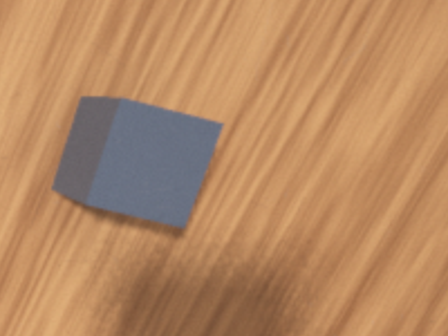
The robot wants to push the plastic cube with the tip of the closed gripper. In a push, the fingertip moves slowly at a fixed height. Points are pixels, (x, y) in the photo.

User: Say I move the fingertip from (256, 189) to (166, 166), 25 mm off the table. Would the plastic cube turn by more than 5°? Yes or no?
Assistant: No
